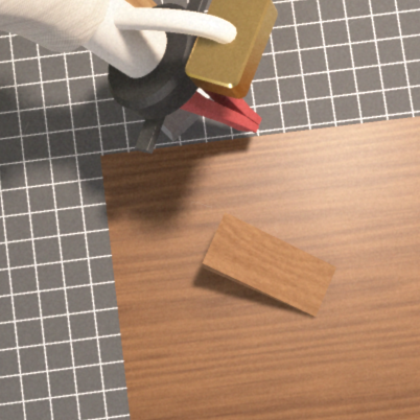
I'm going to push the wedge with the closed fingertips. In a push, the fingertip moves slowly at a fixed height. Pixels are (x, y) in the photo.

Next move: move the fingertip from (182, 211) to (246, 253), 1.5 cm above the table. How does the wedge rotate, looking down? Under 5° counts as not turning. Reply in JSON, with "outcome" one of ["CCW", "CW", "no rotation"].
{"outcome": "no rotation"}
